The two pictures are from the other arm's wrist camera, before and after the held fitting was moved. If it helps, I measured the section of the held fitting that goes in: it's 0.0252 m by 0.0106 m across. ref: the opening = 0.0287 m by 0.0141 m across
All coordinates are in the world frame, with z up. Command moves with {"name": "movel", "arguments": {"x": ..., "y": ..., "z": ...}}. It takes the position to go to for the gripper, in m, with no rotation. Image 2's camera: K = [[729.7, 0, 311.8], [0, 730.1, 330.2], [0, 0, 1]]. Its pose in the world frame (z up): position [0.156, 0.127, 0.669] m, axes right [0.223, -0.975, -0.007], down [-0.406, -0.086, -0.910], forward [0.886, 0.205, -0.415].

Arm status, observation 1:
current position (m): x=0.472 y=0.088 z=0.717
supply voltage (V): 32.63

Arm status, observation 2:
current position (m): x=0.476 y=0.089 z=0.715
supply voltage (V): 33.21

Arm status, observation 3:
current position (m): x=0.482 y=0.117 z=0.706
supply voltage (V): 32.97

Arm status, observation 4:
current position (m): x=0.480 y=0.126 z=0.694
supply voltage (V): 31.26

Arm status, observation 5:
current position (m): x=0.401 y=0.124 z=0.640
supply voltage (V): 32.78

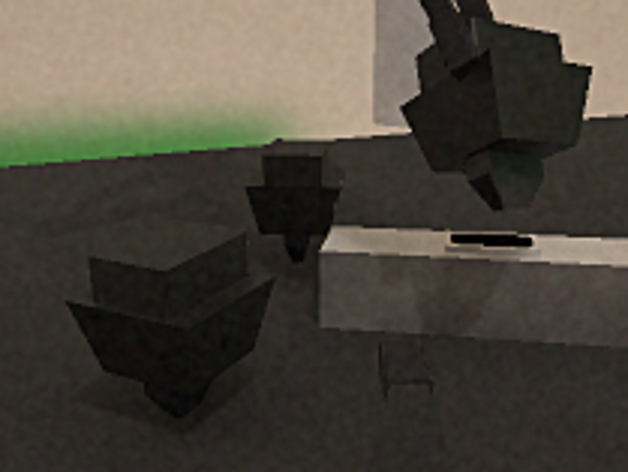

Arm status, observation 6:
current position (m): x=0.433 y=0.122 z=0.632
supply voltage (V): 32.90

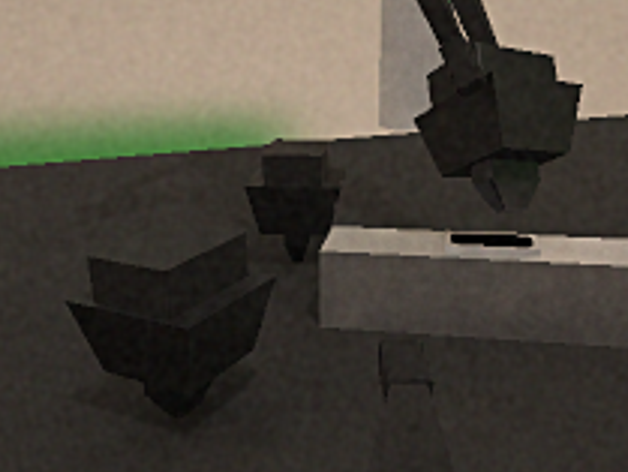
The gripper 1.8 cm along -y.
{"name": "movel", "arguments": {"x": 0.433, "y": 0.104, "z": 0.632}}
